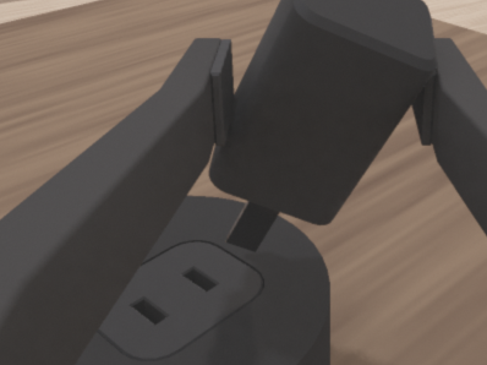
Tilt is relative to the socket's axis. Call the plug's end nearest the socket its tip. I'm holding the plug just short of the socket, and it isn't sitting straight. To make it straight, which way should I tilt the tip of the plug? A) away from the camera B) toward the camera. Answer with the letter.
B

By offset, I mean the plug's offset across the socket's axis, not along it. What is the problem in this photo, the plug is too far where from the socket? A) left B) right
B

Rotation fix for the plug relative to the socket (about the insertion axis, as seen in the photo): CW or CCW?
CW

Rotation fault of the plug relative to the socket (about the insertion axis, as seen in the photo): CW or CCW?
CCW

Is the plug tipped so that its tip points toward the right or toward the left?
Its tip points toward the left.

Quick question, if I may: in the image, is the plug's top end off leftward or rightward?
It is off 22° rightward.

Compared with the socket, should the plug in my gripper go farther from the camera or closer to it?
It should go closer to the camera.

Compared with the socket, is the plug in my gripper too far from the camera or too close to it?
It's too far from the camera.

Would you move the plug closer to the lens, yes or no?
Yes
